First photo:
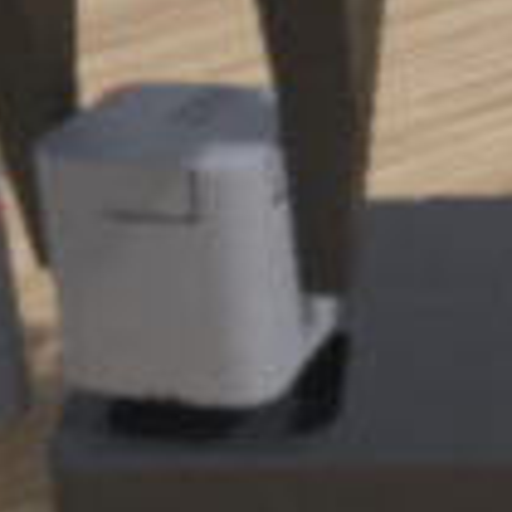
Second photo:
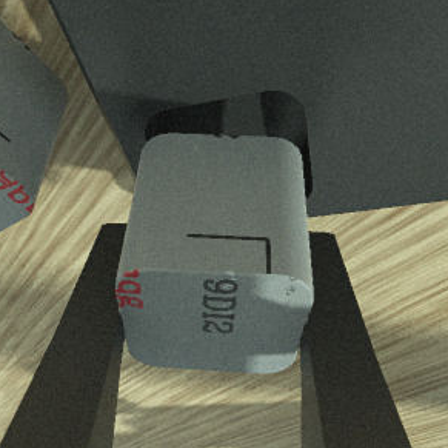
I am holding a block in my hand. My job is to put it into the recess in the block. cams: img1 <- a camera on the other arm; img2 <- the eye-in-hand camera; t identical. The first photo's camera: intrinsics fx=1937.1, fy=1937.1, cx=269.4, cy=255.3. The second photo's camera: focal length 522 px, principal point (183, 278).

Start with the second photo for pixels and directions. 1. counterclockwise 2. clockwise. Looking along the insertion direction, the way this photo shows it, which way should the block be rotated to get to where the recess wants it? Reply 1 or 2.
1
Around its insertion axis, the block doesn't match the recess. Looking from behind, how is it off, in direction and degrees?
Clockwise by 14.4°
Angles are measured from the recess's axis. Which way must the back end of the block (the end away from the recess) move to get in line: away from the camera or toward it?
Away from the camera
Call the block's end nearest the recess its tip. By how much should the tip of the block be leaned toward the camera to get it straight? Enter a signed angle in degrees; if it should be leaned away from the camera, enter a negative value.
2.1°
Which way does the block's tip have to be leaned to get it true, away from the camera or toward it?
Toward
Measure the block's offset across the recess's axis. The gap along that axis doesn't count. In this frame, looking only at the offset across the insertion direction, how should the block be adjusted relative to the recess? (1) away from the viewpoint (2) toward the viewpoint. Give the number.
2
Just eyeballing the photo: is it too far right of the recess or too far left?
It's too far left.
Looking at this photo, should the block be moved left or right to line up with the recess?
It should be moved right.
